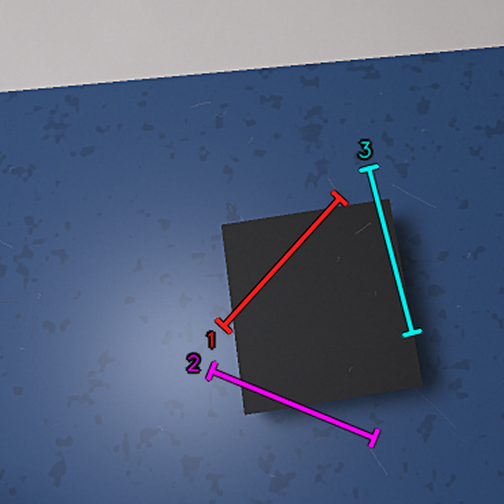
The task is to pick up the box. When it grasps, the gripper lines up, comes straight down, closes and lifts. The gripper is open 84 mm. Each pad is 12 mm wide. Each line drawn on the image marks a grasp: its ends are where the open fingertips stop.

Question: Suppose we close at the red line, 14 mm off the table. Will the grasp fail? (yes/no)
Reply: yes
